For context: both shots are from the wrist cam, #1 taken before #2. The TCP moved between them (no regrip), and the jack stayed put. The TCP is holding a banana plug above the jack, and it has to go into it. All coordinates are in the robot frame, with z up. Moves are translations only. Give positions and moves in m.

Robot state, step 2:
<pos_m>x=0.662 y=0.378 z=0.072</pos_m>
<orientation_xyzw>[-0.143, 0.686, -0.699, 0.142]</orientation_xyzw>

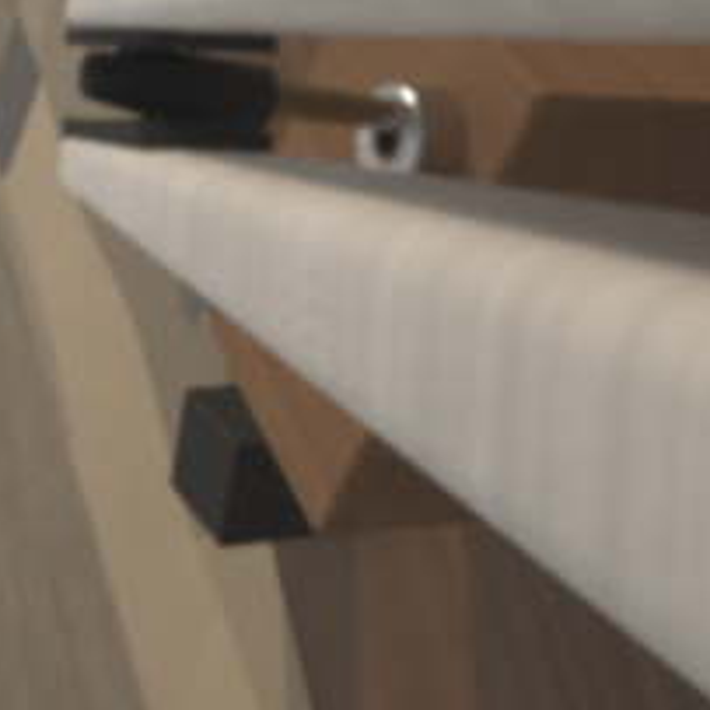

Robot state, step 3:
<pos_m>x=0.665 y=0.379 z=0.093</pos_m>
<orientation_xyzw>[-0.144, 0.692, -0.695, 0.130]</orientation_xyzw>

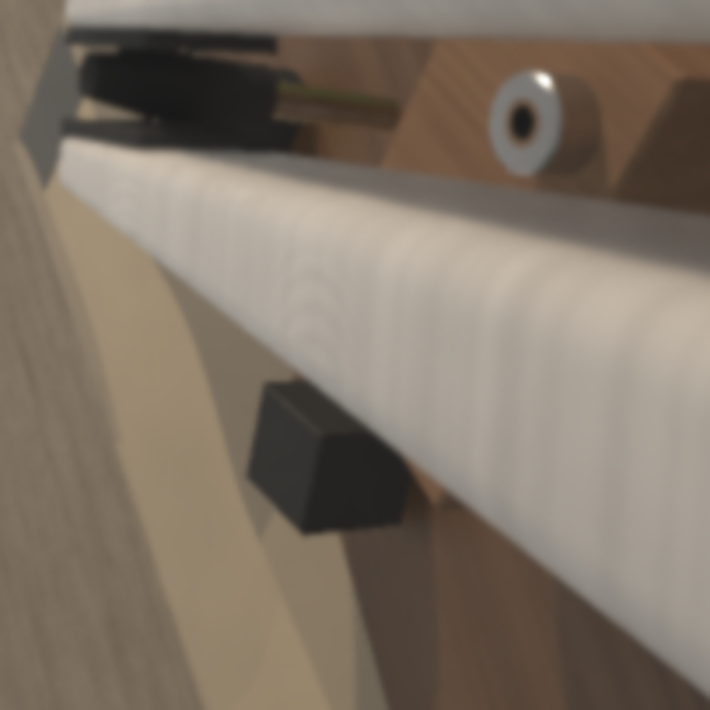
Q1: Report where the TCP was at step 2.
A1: x=0.662 y=0.378 z=0.072
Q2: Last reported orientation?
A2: [-0.144, 0.692, -0.695, 0.130]
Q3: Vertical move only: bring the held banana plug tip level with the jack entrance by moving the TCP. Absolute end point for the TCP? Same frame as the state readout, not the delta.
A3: x=0.665 y=0.379 z=0.072
